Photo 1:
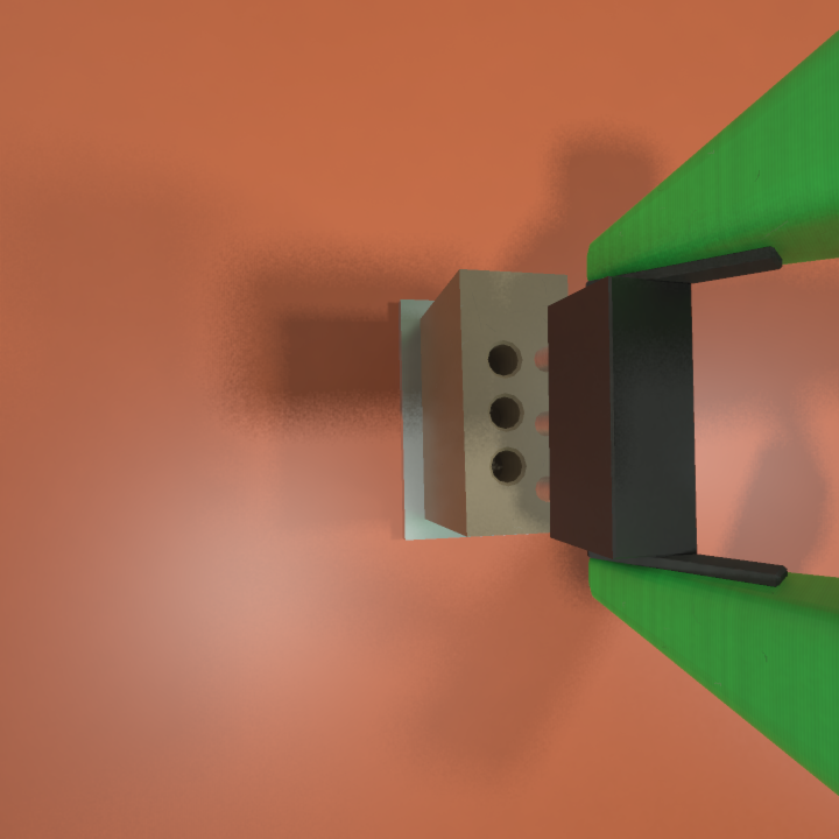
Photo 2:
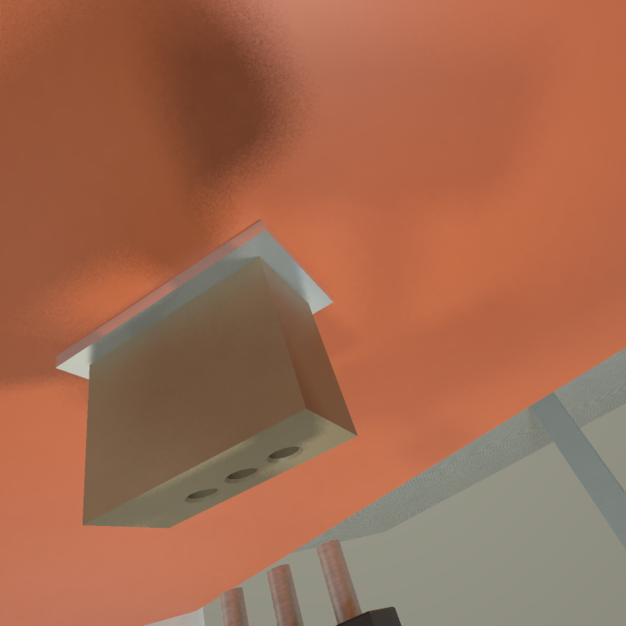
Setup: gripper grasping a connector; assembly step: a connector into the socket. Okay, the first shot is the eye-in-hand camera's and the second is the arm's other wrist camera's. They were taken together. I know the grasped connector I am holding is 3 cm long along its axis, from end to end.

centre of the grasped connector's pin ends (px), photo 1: [546, 423]
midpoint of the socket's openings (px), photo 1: [506, 412]
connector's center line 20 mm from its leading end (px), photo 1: [609, 419]
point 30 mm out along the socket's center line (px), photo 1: [569, 395]
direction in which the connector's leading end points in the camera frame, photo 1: [-0.25, 0.04, 0.97]
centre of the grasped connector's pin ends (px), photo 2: [278, 568]
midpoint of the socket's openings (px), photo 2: [242, 476]
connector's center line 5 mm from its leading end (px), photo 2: [284, 597]
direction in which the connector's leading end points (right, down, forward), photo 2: [-0.30, -0.71, 0.64]
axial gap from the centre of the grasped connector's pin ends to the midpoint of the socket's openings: 20.7 mm
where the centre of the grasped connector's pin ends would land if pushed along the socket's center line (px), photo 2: [257, 468]
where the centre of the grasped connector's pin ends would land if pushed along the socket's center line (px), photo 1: [506, 431]
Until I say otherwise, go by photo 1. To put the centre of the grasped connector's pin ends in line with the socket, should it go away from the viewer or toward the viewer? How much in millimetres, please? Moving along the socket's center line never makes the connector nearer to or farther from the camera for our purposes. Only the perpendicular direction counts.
0.9 mm away
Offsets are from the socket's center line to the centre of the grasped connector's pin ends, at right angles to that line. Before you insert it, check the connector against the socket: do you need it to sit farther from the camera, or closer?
Farther
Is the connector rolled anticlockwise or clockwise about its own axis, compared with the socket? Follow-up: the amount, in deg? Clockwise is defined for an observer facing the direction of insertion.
0.6° clockwise
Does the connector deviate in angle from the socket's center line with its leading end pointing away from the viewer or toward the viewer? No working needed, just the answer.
toward
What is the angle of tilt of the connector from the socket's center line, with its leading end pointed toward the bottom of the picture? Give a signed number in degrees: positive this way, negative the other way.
-3.1
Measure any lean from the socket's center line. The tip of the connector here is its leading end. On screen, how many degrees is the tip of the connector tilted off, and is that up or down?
3.1°, up
